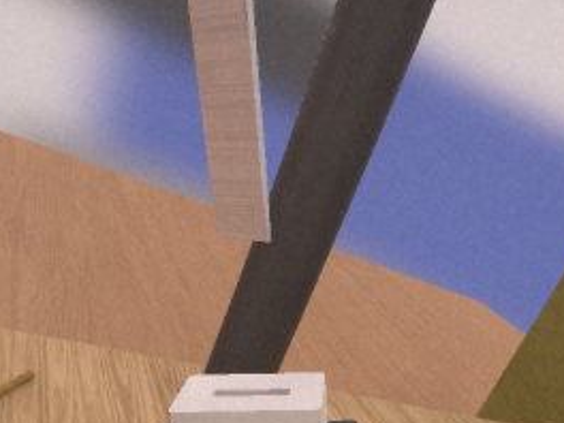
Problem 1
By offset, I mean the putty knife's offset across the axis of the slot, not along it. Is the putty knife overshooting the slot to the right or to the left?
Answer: right
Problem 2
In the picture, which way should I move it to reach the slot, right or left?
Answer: left
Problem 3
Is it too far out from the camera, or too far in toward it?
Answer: Too far out from the camera, 15 mm.
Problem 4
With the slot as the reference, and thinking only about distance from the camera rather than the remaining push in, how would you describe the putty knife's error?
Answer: Further from the camera than the target
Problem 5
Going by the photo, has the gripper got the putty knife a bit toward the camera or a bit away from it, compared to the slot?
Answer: A bit away from the camera, 15 mm.
